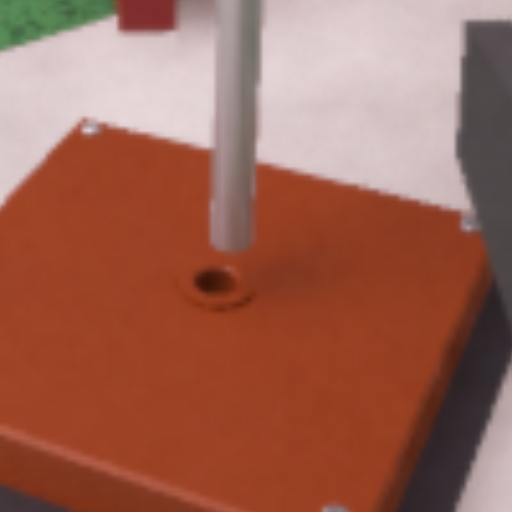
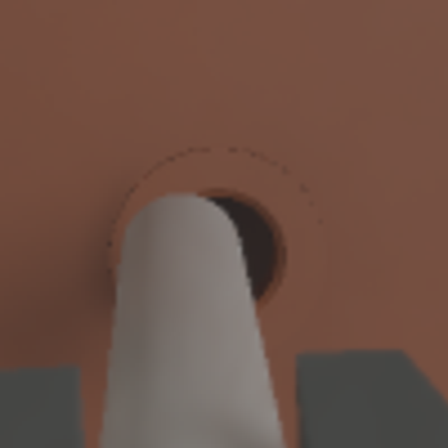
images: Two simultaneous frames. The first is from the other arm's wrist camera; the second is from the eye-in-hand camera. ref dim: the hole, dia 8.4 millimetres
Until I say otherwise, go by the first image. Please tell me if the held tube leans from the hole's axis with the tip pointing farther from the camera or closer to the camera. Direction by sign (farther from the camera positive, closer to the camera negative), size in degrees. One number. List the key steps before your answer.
If it were straight, the held tube would be seen about 53° from end-on
It's seen about 56° from end-on
Its tail end leans 56 - 53 = 3° farther from the camera, so its tip points closer to the camera
Answer: -3

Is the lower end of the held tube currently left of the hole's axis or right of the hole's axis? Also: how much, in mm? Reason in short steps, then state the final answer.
Tip at (231, 240), hole at (217, 279)
Gap along the axis ≈ 10.6 mm
Pushed straight in, it lands at (230, 284)
Its miss has a component of 13.2 px right
Scale that way ≈ 5.2 px/mm
Offset = 13.2 / 5.2 = 2.5 mm
Answer: Right, 2.5 mm

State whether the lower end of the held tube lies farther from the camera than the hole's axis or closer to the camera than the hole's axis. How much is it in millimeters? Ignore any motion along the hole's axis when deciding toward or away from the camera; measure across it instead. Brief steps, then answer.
Tip at (231, 240), hole at (217, 279)
Gap along the axis ≈ 10.6 mm
Pushed straight in, it lands at (230, 284)
Its miss has a component of 4.2 px closer to the camera
Scale that way ≈ 3.24 px/mm
Offset = 4.2 / 3.24 = 1.3 mm
Answer: Closer, 1.3 mm
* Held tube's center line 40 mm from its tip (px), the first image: (238, 51)
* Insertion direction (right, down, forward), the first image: [0.03, 0.87, 0.49]
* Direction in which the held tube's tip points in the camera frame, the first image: [0.02, 0.89, 0.46]
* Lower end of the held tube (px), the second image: (181, 253)
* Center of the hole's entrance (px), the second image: (218, 256)
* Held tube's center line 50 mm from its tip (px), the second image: (186, 357)
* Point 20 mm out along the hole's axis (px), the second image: (223, 278)
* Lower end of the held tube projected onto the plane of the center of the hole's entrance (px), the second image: (180, 243)

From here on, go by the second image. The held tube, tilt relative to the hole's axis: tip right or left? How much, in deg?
0°
